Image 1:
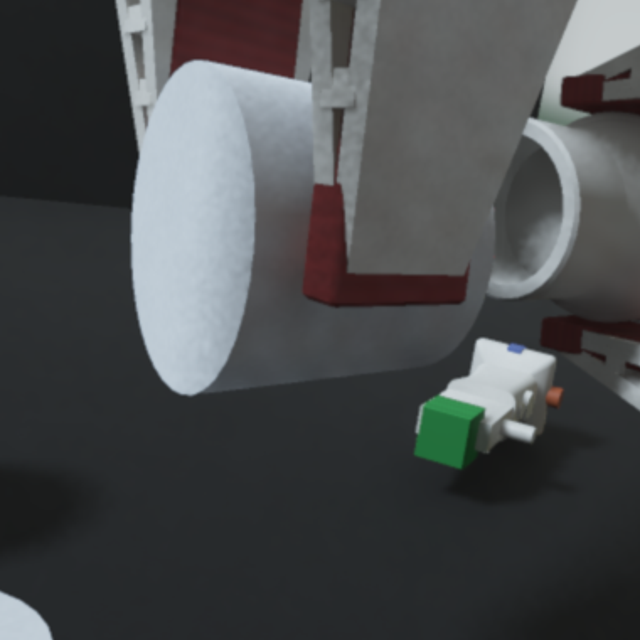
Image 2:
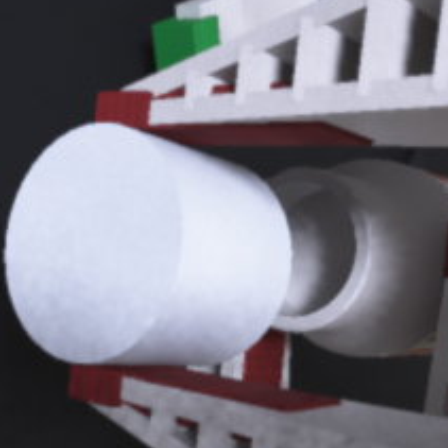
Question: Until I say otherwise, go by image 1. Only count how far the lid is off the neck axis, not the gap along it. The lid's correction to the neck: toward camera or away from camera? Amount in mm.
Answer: Away from camera, 3.6 mm.
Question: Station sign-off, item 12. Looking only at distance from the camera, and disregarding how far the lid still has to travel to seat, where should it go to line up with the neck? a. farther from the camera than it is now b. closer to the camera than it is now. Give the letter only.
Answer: a
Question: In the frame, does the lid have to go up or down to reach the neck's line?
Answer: It has to go up in the frame.
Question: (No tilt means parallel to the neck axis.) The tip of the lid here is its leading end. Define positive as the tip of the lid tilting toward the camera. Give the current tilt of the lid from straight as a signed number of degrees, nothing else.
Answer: 3
